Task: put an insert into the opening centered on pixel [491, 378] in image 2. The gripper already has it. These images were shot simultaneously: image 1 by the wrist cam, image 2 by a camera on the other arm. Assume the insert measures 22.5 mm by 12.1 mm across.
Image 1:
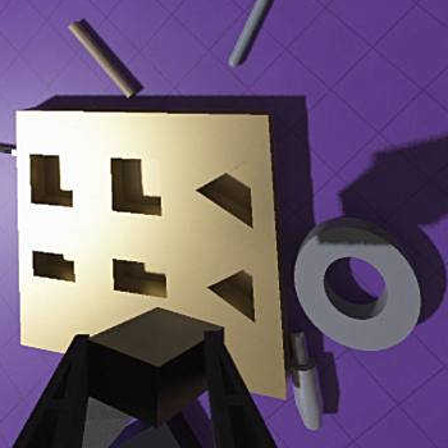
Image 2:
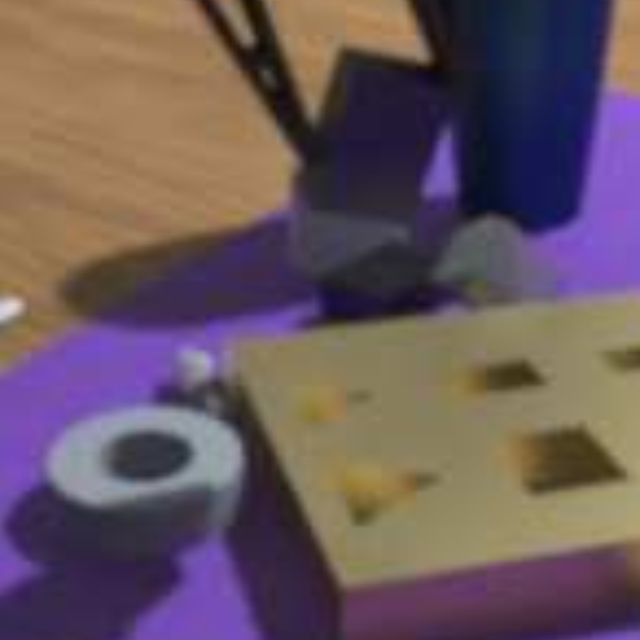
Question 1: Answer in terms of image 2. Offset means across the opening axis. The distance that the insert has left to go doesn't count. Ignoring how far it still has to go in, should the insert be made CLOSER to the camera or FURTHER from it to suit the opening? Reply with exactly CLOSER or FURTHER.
FURTHER

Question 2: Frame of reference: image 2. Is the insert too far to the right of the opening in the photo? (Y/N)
N

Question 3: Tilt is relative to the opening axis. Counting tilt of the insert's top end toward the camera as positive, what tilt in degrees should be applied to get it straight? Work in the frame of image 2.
-4°

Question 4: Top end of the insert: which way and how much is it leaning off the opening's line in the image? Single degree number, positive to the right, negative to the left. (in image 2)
18°

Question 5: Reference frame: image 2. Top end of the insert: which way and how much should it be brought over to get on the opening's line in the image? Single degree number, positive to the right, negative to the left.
-18°

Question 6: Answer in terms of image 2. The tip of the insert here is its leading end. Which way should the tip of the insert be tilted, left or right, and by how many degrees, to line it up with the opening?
Right, 18 degrees
